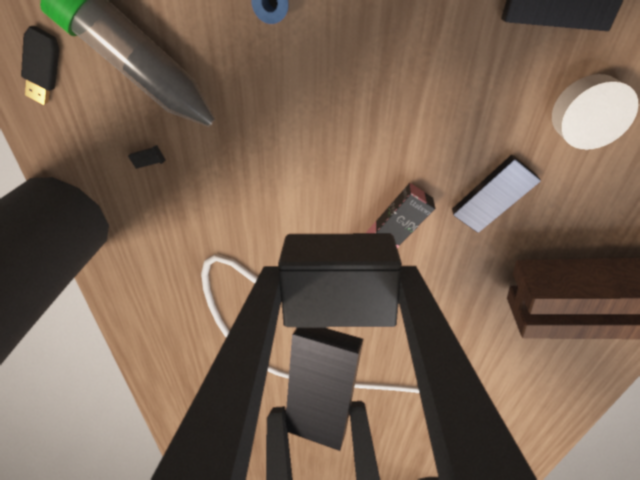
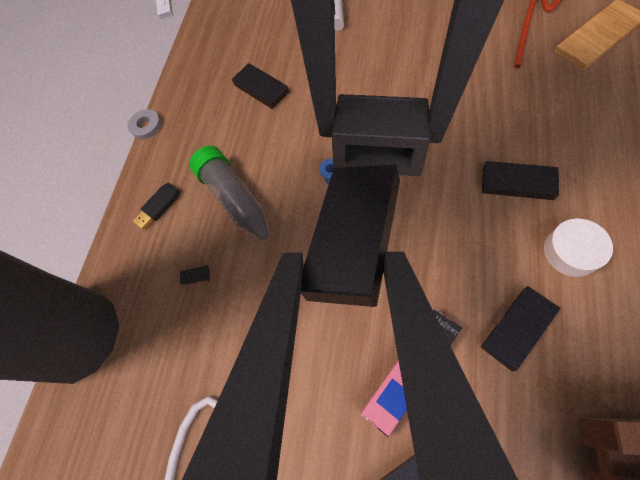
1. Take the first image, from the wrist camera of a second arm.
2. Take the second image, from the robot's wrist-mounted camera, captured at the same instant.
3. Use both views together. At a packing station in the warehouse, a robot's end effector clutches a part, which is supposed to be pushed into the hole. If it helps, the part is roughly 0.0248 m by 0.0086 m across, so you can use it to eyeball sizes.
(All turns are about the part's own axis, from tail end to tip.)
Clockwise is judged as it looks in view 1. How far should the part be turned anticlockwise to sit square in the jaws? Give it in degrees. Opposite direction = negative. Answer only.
+16
